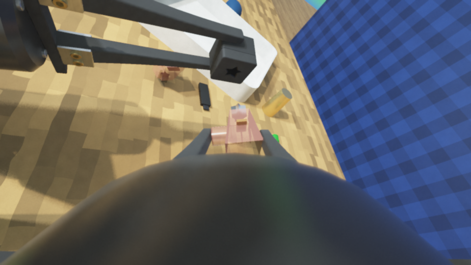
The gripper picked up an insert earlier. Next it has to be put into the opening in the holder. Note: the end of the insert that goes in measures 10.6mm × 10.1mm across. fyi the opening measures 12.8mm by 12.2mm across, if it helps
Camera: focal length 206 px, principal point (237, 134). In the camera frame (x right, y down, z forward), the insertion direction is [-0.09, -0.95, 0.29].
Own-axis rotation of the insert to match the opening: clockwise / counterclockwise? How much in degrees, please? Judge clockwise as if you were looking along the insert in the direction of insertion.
Can't tell exactly from this view: probably between 38° clockwise and 9° clockwise. I'd look again from closer, or from another side.
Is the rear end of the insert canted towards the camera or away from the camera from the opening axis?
towards
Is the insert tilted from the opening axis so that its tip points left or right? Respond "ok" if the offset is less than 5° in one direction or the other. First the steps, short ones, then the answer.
Tip at (238, 107)
30 mm back along its center line: (242, 144)
If it were straight, that would be at (241, 147)
The difference has a component of 1.2 px right
At about 1.48 px/mm, that's 1.2 / 1.48 = 0.8 mm
Its rear end leans asin(0.8 / 30) = 2° that way, so its tip points left
Answer: ok
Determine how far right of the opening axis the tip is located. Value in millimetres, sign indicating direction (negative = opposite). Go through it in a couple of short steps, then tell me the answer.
Tip at (238, 107), opening at (233, 72)
Gap along the axis ≈ 28.6 mm
Pushed straight in, it lands at (234, 73)
Its miss has a component of 1.6 px right
Scale that way ≈ 1.3 px/mm
Offset = 1.6 / 1.3 = 1.2 mm
Answer: 1.2
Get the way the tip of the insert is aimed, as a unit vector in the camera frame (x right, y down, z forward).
[-0.11, -0.89, 0.44]
